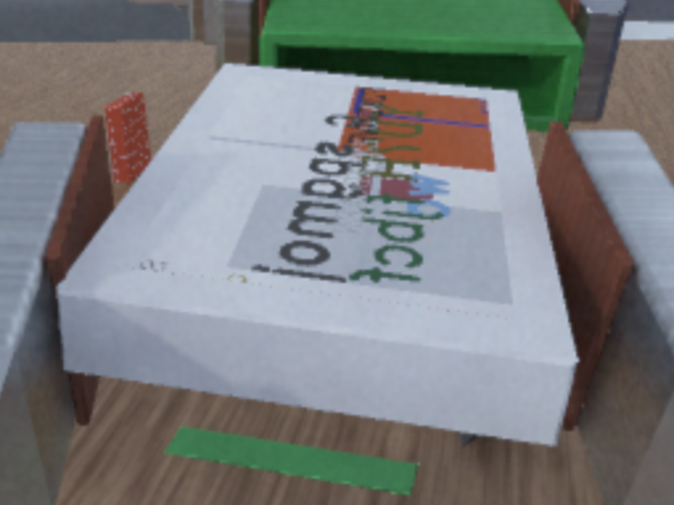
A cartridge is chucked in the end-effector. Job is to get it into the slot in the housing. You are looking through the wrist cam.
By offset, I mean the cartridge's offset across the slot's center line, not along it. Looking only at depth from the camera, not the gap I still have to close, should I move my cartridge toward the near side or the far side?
Toward the far side.

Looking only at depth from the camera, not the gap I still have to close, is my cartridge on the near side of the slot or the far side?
It's on the near side.

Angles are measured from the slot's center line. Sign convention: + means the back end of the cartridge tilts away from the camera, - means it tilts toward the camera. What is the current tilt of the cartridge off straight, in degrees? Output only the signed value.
-6

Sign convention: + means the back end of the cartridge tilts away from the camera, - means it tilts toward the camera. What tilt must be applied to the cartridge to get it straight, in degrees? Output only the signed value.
+6

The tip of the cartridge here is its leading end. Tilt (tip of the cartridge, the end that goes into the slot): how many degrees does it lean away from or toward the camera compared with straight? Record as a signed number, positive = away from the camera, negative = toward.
6°

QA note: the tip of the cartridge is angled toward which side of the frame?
Right

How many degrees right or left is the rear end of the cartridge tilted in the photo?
5° left.

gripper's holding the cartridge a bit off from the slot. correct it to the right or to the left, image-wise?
to the right

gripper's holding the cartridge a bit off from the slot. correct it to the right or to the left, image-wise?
to the right

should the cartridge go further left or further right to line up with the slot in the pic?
further right
